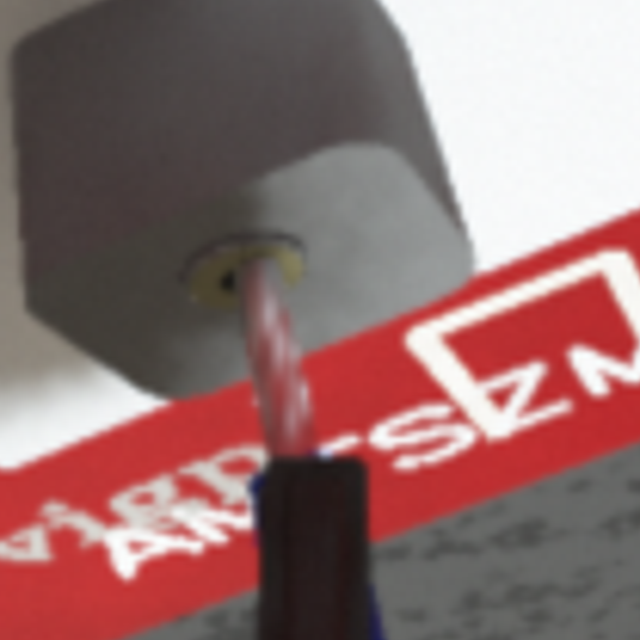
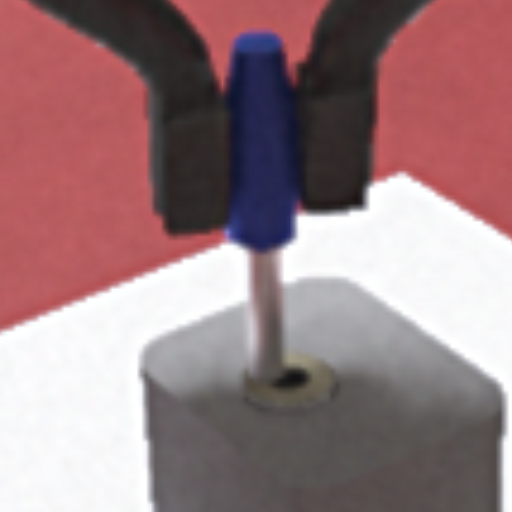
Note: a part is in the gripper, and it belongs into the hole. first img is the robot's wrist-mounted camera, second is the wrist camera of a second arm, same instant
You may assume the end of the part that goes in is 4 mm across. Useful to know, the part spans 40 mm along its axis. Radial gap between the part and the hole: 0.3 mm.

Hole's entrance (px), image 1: (247, 278)
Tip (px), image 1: (255, 264)
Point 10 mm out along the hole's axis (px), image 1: (268, 388)
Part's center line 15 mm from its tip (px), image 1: (289, 437)
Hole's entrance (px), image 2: (287, 377)
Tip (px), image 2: (266, 375)
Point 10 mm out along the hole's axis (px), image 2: (285, 300)
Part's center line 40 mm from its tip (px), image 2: (257, 43)
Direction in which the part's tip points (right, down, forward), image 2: [0.13, 0.84, 0.54]
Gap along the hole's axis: 0.2 mm
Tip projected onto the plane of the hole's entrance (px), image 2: (266, 376)
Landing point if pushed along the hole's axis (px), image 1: (255, 262)
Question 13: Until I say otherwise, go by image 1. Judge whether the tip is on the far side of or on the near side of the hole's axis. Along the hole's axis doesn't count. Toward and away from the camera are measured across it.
Near side
